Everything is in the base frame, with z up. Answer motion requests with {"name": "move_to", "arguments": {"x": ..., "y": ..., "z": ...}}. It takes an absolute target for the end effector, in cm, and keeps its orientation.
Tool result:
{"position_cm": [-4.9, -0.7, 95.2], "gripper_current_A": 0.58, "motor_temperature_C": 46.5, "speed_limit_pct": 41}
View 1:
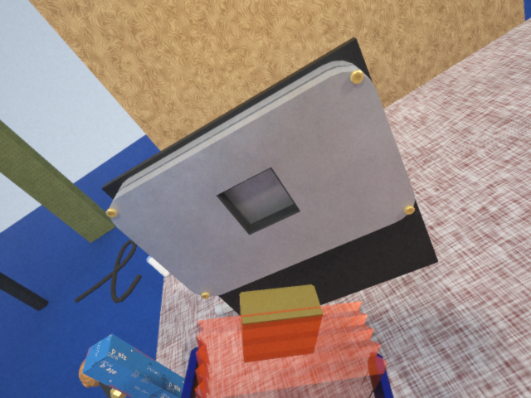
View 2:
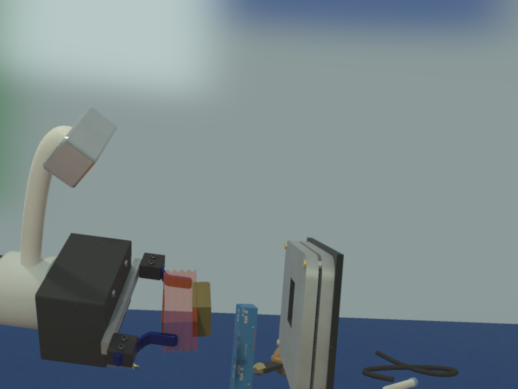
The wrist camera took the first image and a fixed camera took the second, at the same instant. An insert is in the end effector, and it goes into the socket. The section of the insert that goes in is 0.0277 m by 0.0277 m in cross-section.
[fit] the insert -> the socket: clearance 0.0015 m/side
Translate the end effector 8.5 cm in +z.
{"name": "move_to", "arguments": {"x": -4.9, "y": -0.7, "z": 103.7}}
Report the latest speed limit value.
41%
